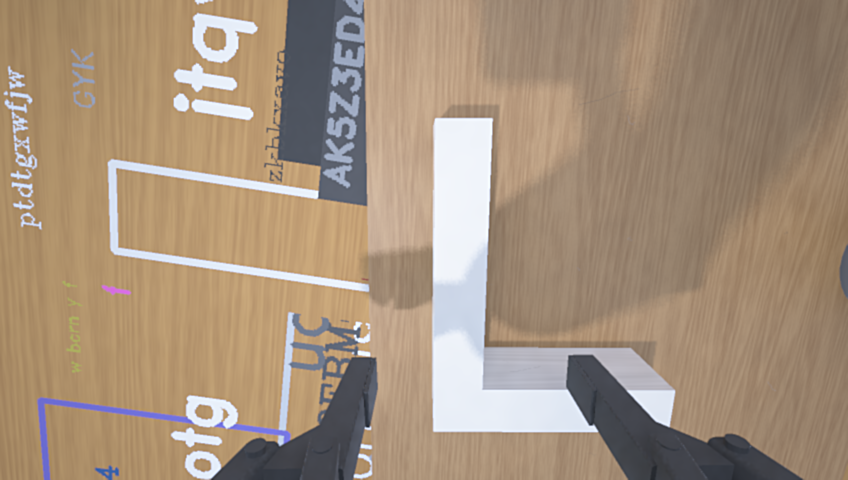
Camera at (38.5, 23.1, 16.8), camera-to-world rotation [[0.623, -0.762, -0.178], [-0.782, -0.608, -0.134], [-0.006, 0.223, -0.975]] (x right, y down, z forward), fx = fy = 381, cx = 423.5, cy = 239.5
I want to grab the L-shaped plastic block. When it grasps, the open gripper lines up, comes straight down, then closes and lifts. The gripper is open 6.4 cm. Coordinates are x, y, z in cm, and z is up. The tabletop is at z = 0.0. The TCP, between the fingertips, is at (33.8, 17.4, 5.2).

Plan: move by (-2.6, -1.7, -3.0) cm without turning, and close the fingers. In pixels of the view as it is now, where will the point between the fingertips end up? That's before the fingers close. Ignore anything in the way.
(455, 396)

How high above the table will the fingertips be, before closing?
2.2 cm

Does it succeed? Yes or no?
No
